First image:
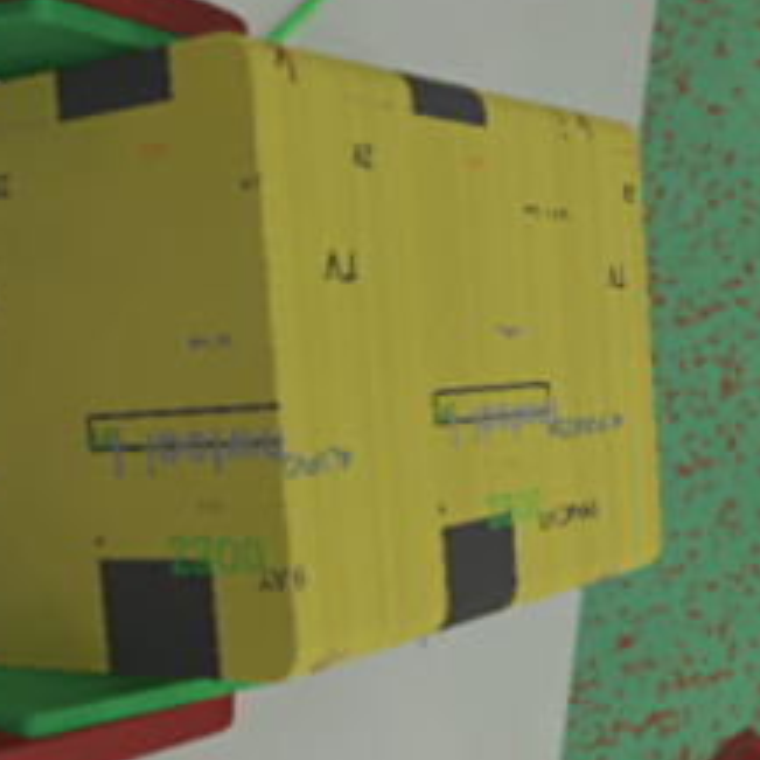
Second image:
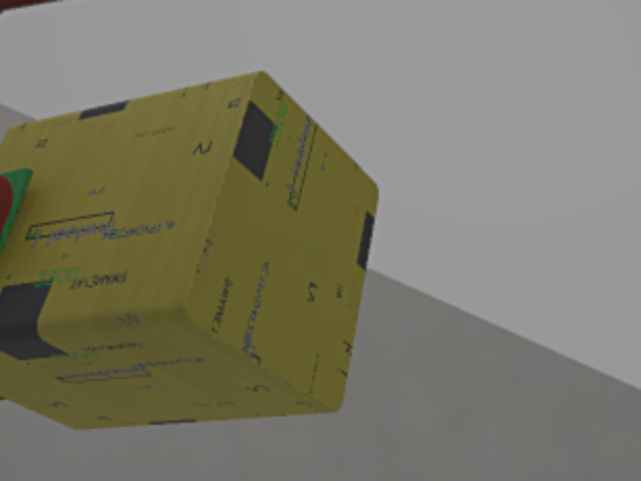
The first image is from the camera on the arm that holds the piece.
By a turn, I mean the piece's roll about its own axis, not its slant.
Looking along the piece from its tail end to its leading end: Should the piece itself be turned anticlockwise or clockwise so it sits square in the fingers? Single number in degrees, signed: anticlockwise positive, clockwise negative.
-5
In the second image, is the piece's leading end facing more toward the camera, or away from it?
toward
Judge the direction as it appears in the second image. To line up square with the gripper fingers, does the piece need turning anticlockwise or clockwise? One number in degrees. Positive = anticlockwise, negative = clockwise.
5
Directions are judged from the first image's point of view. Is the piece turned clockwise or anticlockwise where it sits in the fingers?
anticlockwise
